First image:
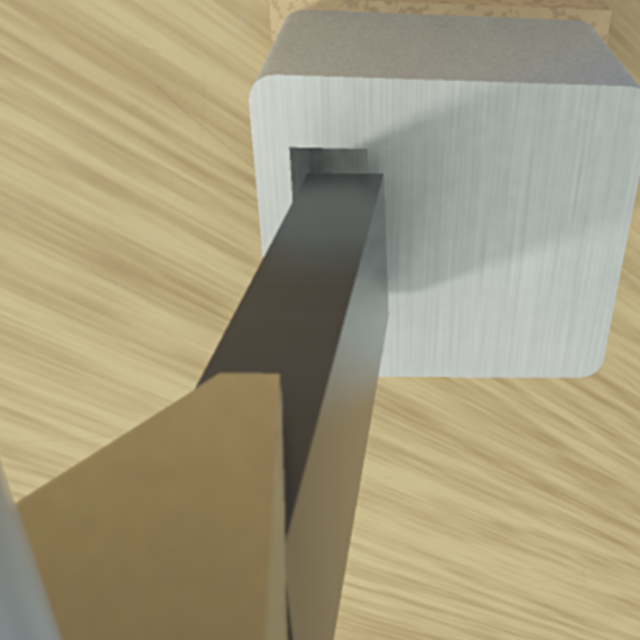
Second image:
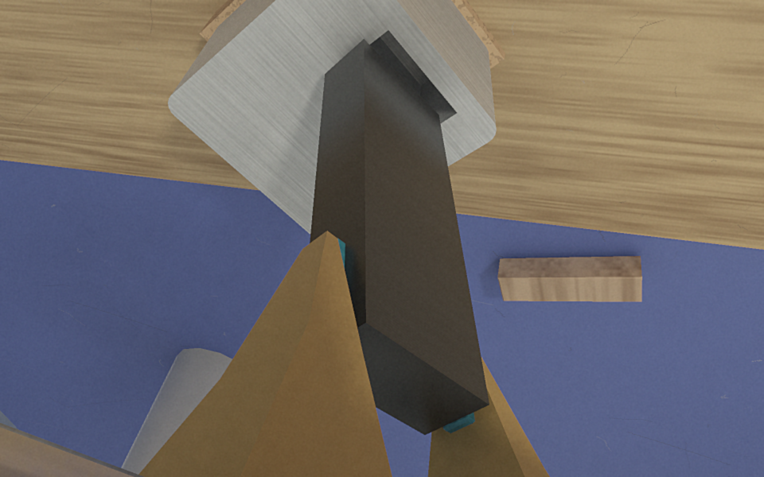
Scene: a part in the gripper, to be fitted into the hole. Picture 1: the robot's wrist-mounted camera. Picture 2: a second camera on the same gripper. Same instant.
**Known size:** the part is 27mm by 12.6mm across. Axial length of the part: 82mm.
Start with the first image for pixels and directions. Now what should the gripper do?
Tilt the part's tail end 5° right and 4° to the far side, pivoting on its tip. Turn it 2° clockwise, as seen from its tail end. Move the part 3.9 mm left and 2.6 mm to the near side. Then push it straight in.
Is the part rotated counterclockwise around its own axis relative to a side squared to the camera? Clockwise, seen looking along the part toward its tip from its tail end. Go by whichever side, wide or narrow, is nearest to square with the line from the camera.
yes
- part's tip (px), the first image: (350, 247)
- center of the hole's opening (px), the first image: (330, 221)
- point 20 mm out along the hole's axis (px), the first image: (321, 281)
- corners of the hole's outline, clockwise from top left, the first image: (288, 146), (367, 148), (368, 287), (297, 286)
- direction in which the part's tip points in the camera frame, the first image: [0.01, -0.47, 0.88]
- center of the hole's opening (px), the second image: (403, 87)
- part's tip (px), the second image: (383, 94)
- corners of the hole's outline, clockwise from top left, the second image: (347, 61), (388, 29), (457, 112), (416, 139)
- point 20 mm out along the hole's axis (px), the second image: (398, 131)
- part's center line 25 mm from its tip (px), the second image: (386, 154)
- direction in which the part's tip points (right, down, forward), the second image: [-0.02, -0.68, 0.73]
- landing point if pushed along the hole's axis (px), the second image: (384, 86)
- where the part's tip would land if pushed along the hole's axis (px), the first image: (351, 236)
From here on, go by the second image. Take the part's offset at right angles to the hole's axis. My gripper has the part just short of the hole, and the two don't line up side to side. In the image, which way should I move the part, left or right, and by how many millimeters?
Right, 4.6 mm
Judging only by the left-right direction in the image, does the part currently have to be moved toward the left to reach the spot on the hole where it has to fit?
No
